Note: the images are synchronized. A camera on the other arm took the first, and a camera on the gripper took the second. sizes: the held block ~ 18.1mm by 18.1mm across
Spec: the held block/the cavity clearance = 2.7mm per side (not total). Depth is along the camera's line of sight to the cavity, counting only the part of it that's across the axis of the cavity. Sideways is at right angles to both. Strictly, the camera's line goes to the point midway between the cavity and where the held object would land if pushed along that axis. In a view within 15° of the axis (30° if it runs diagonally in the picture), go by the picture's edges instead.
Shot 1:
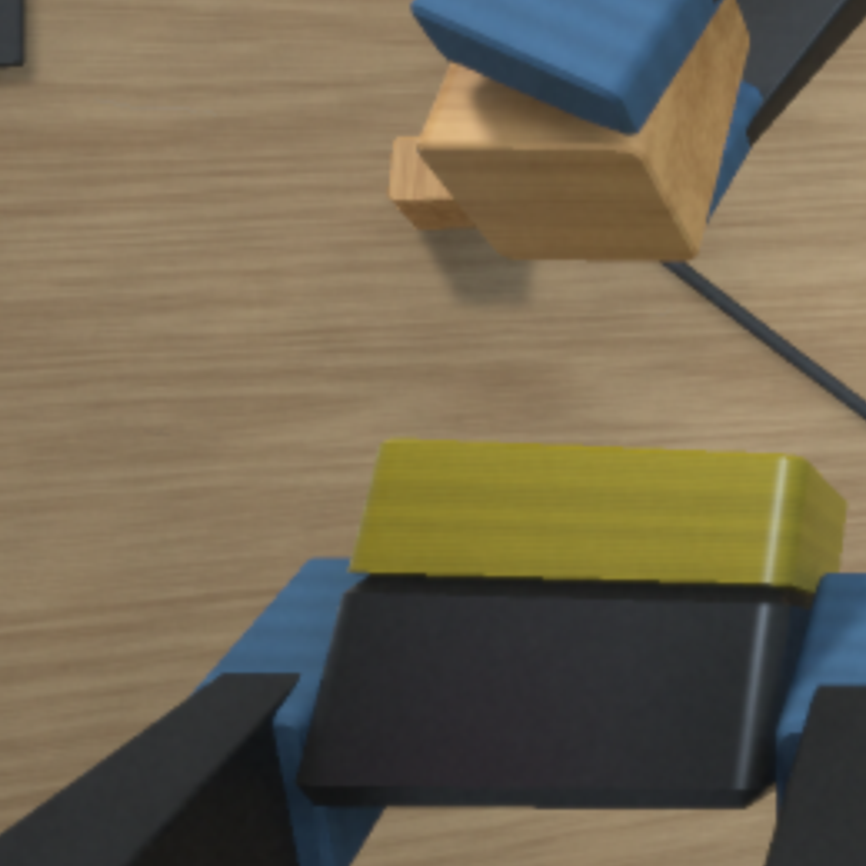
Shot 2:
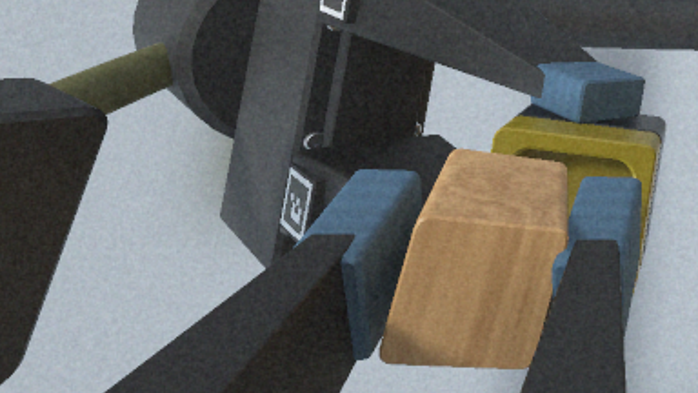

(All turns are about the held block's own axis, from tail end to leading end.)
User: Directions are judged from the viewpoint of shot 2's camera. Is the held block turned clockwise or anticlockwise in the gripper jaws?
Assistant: clockwise

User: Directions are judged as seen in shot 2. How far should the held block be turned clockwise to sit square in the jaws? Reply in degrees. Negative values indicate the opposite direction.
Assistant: -11
